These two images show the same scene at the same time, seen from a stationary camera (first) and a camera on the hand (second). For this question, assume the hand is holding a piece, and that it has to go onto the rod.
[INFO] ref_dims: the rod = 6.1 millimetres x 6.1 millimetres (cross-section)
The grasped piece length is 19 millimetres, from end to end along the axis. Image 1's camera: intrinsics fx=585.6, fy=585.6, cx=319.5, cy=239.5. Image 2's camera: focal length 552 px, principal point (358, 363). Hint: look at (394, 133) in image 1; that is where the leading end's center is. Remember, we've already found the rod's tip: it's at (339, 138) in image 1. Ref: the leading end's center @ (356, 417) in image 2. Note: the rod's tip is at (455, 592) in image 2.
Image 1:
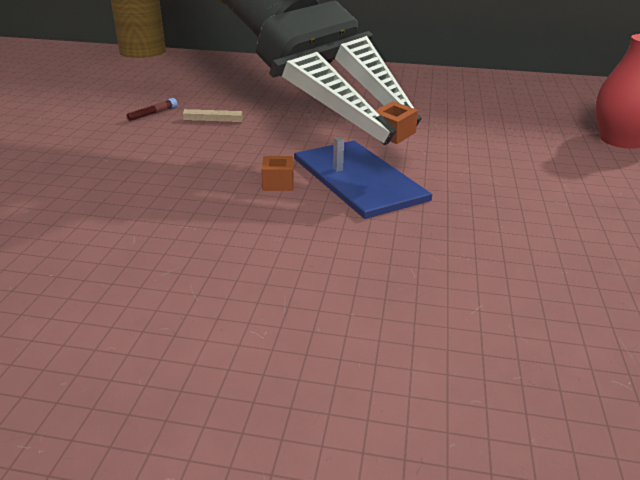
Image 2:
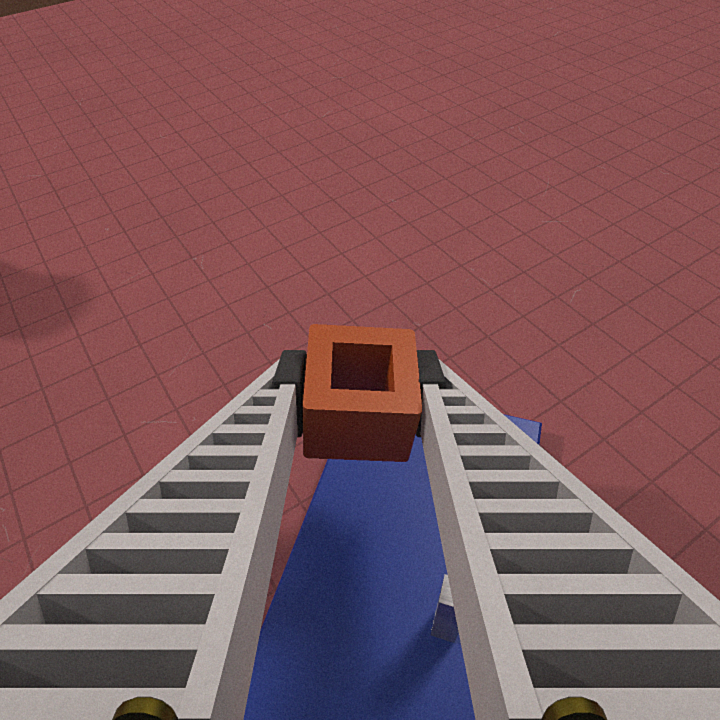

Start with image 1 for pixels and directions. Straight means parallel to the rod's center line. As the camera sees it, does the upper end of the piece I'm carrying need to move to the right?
Yes
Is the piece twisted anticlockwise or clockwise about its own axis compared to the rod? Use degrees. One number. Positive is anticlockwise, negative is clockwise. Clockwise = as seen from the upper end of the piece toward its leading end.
17
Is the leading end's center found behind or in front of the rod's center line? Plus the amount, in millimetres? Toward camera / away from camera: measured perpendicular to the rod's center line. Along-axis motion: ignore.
8 mm in front
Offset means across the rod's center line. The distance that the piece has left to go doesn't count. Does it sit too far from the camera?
No.
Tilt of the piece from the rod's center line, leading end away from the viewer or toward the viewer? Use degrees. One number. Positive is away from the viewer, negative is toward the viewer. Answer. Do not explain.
6
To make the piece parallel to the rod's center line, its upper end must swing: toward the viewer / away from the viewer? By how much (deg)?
6 deg away
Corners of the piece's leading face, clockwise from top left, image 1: (371, 134), (391, 123), (416, 132), (396, 144)
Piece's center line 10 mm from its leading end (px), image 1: (394, 121)
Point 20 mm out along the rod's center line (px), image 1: (339, 114)
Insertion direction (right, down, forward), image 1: [-0.01, 0.84, 0.54]
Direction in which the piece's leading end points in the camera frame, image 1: [0.04, 0.78, 0.63]
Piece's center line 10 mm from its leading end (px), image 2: (359, 392)
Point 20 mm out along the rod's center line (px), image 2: (466, 558)
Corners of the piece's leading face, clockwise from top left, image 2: (308, 376), (403, 381), (409, 463), (302, 458)
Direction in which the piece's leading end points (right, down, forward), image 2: [-0.08, 0.66, 0.75]
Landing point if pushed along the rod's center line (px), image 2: (357, 438)
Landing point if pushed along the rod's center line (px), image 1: (393, 145)
